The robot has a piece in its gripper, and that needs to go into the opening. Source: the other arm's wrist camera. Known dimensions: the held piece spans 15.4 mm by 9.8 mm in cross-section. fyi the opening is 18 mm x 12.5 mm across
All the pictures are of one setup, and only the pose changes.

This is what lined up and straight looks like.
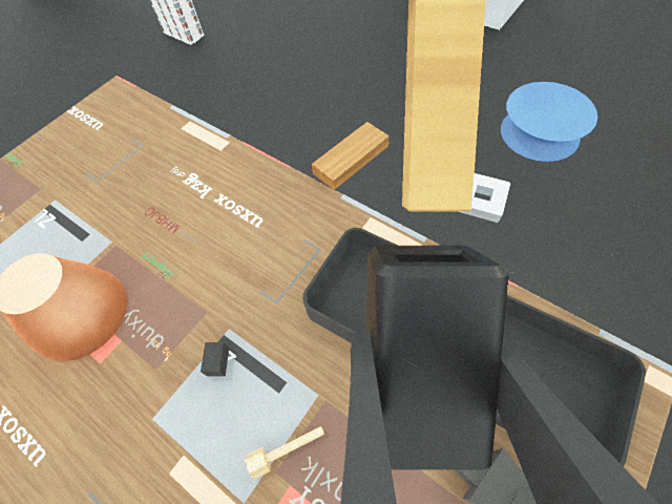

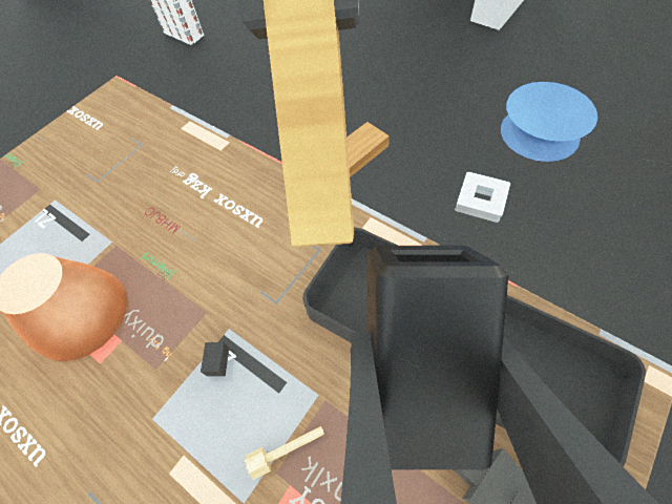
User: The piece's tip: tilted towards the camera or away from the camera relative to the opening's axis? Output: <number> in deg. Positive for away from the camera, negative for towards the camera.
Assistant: 4
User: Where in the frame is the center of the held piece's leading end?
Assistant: [324, 241]
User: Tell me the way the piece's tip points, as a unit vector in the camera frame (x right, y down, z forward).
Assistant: [0.09, 0.96, 0.26]

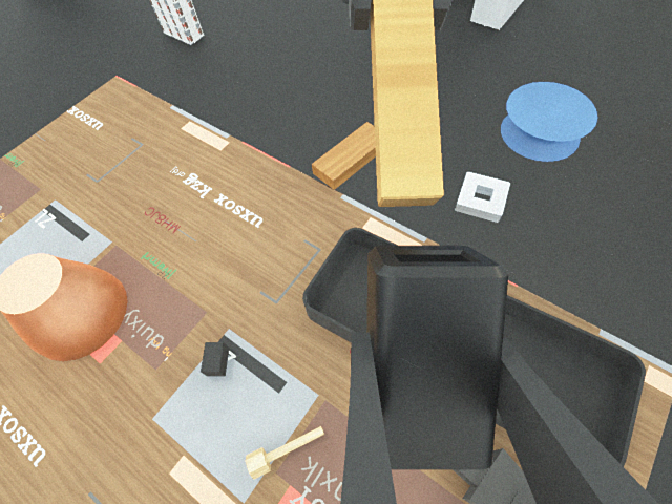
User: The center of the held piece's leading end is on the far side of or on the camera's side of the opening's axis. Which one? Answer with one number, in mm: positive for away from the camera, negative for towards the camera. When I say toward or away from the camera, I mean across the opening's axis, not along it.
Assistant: 0.9
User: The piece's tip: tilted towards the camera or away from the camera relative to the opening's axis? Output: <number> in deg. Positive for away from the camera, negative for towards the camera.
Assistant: -16
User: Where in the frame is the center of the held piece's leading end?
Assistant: [409, 202]
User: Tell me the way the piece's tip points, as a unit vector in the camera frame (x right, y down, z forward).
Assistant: [0.03, 0.99, -0.10]

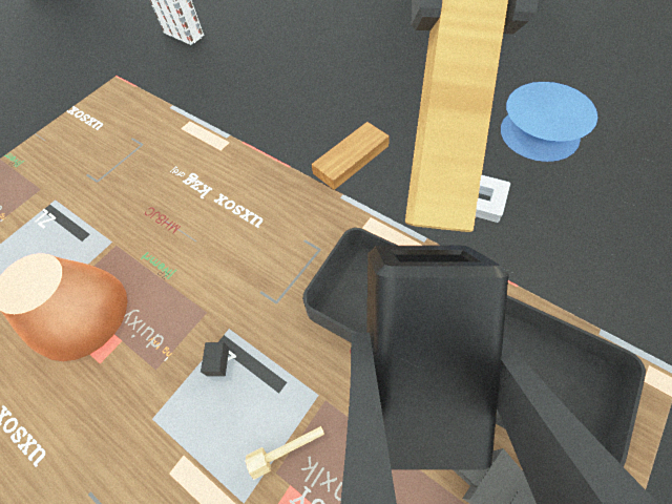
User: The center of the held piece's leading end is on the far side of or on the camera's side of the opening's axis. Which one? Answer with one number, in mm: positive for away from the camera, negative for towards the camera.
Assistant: 2.3
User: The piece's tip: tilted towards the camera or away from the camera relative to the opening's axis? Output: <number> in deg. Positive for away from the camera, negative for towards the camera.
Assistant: -6
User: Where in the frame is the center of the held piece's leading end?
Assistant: [437, 228]
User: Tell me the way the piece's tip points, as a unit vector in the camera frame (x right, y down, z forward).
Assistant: [-0.11, 0.99, 0.12]

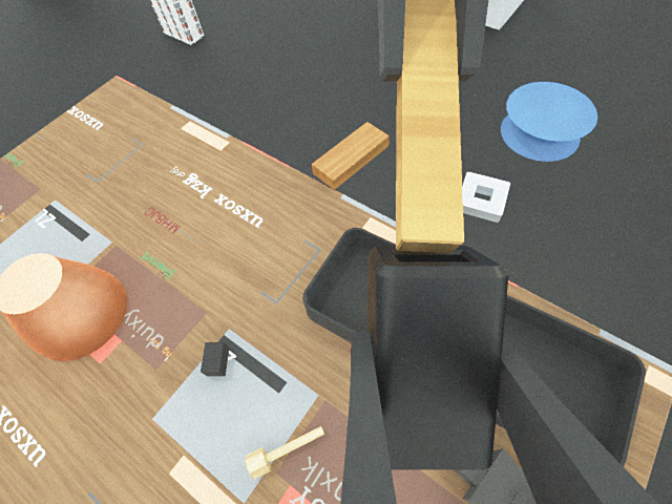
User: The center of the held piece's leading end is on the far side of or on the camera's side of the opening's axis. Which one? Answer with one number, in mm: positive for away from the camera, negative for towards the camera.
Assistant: -1.7
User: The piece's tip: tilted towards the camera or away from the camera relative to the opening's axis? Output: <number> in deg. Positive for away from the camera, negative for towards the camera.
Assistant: -26
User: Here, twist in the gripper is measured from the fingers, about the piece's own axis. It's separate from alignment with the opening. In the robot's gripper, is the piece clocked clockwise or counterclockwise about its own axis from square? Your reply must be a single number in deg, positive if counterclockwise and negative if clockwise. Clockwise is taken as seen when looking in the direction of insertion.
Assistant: 1
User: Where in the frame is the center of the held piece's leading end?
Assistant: [428, 247]
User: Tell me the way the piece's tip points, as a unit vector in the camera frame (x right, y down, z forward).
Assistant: [-0.04, 0.97, -0.25]

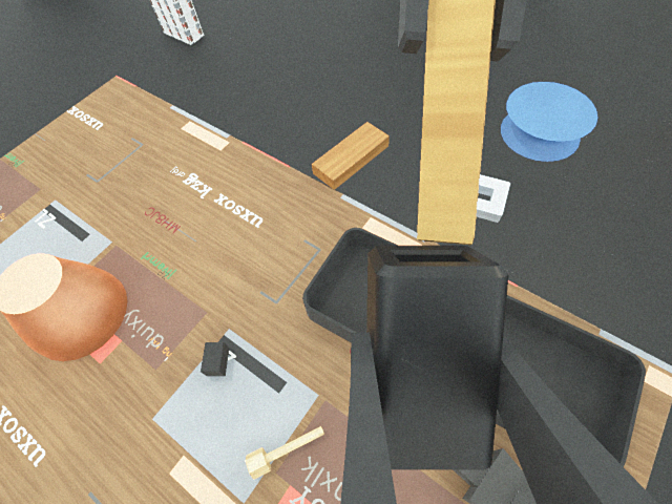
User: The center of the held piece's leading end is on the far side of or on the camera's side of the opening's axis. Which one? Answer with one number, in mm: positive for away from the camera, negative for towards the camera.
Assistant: 15.6
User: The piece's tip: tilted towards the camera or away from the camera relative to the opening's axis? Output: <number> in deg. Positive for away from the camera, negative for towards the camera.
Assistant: 5
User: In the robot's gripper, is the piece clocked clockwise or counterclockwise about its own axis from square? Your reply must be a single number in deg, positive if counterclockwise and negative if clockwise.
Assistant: -20
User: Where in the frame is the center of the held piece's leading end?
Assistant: [445, 239]
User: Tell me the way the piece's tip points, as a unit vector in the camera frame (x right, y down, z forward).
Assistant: [0.01, 0.96, 0.28]

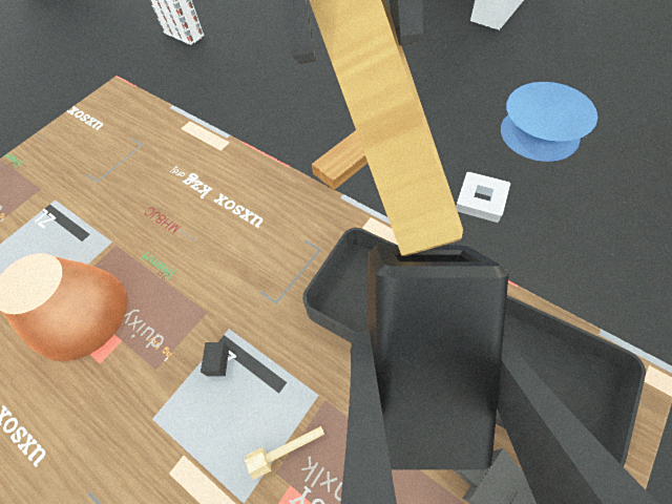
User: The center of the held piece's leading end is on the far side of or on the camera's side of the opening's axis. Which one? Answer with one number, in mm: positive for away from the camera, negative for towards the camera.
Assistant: 0.1
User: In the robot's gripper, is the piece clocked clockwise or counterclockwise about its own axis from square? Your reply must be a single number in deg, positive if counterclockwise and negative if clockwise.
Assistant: -19
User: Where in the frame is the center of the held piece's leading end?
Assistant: [433, 244]
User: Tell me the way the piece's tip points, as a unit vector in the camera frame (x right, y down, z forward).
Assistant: [0.36, 0.92, 0.14]
